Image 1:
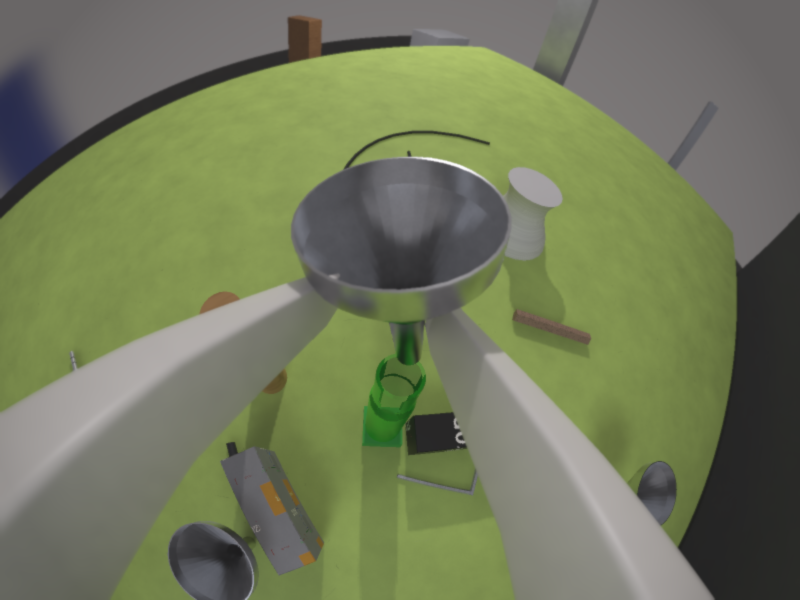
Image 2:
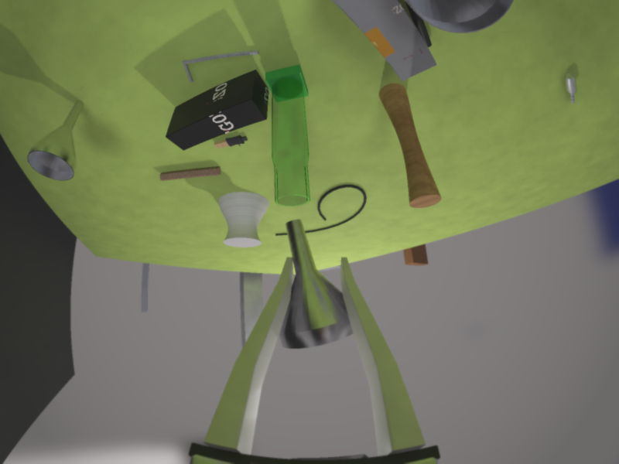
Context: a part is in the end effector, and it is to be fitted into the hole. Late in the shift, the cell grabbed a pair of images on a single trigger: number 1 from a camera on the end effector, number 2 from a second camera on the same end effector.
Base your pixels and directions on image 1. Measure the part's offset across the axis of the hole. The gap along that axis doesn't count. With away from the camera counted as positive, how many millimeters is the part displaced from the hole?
5.7 mm
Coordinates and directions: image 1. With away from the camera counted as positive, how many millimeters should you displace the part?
-5.7 mm
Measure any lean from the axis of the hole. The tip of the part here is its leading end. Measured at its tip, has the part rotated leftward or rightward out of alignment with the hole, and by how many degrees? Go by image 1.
Rightward, 10.5°
